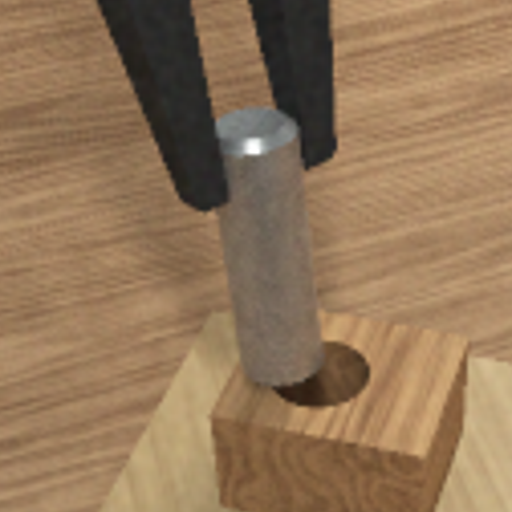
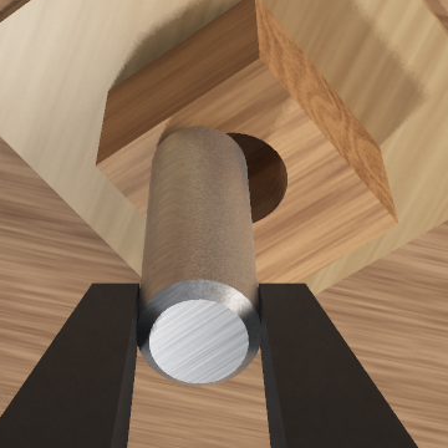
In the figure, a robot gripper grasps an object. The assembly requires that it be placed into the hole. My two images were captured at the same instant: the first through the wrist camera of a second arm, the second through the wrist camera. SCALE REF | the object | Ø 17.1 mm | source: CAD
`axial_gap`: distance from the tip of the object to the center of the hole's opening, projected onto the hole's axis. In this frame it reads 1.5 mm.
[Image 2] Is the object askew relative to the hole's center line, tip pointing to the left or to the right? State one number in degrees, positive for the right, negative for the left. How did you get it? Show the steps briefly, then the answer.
Tip at (198, 165)
50 mm back along its center line: (198, 327)
If it were straight, that would be at (195, 366)
The difference has a component of 4.4 px to the right
At about 7.26 px/mm, that's 4.4 / 7.26 = 0.6 mm
Its back end leans asin(0.6 / 50) = 1° that way, so its tip points to the left
Final answer: -1

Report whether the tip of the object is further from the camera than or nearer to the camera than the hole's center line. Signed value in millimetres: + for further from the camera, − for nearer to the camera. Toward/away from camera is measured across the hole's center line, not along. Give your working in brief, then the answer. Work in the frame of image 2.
Image 2: tip at (198, 165), hole at (230, 180)
Image 1: tip at (283, 368), hole at (319, 373)
Let g be the gap along the axis, d the offset away from image 2's camera, and s the offset to the right in image 2
s ≈ -5.8 mm
In image 2 it looks -2.9 mm out along the axis: 0.57 g + 0.82 d + 0.02 s = -2.9
In image 1 it looks 1.4 mm out along the axis: 0.75 g - 0.55 d + 0.38 s = 1.4
Solving: g = 1.5 mm, d = -4.5 mm
Final answer: -4.5

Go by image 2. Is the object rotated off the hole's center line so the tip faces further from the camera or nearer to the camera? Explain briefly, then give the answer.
If it were straight, the object would be seen about 34° from end-on
It's seen about 26° from end-on
Its back end leans 34 - 26 = 8° nearer to the camera, so its tip points further from the camera
Final answer: Further

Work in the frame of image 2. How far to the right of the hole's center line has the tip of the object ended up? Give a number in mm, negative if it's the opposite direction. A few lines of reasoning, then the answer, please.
Tip at (198, 165), hole at (230, 180)
Gap along the axis ≈ 1.5 mm
Pushed straight in, it lands at (199, 160)
Its miss has a component of 31.7 px to the left
Scale that way ≈ 5.51 px/mm
Offset = 31.7 / 5.51 = 5.8 mm
Final answer: -5.8

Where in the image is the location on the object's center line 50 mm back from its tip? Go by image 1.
(252, 140)

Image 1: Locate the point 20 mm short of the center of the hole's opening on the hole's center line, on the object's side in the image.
(316, 295)

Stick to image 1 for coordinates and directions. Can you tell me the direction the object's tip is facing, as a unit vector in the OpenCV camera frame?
[0.12, 0.76, 0.64]

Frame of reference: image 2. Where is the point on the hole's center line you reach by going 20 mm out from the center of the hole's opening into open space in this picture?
(232, 249)

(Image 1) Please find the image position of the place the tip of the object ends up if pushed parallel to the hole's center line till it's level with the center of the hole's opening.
(283, 373)
